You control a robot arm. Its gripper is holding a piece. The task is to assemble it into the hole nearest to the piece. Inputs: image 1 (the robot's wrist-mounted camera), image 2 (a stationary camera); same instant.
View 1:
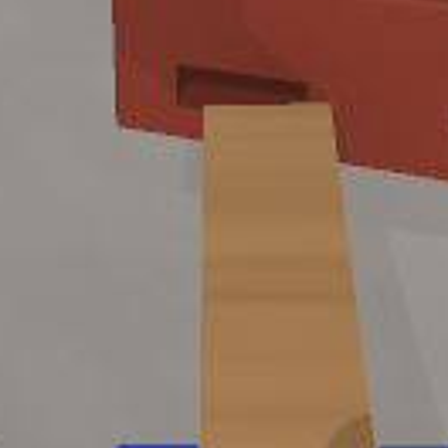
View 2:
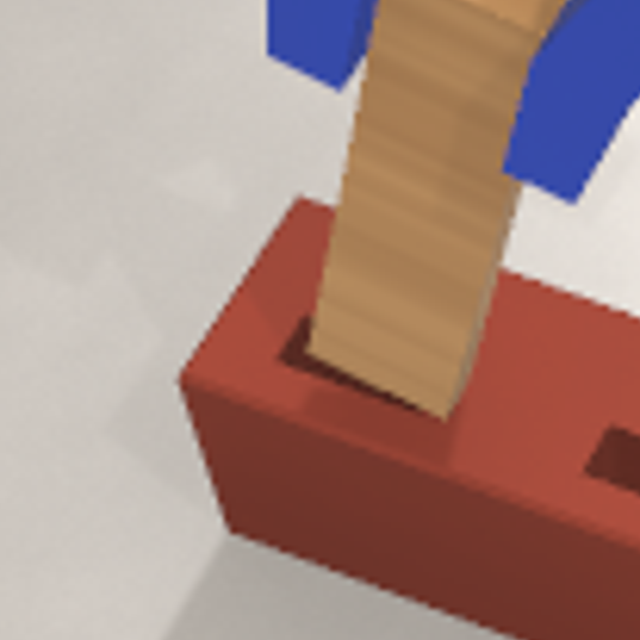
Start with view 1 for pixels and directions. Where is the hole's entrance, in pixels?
[240, 94]
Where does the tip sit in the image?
[266, 121]
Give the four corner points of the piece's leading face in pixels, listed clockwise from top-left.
[203, 104], [330, 103], [329, 137], [203, 138]
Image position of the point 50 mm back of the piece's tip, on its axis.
[282, 398]
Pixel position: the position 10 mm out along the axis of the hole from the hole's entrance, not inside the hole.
[222, 137]
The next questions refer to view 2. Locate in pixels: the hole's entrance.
[362, 363]
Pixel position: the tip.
[388, 368]
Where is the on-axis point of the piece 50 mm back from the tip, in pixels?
[445, 128]
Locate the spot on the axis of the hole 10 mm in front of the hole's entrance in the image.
[349, 312]
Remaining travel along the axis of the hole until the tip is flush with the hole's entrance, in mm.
3.3 mm
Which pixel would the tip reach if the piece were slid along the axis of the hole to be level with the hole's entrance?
[392, 384]
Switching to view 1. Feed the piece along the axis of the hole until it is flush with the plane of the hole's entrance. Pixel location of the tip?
[272, 107]
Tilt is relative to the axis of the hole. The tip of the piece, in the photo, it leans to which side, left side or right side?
left
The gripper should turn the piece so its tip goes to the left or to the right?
So the tip goes to the right.
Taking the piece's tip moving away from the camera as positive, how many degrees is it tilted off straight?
6°
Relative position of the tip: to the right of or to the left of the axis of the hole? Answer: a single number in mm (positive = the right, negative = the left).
4.5
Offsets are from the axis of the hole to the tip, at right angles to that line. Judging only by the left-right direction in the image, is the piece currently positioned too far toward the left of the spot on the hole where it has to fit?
No
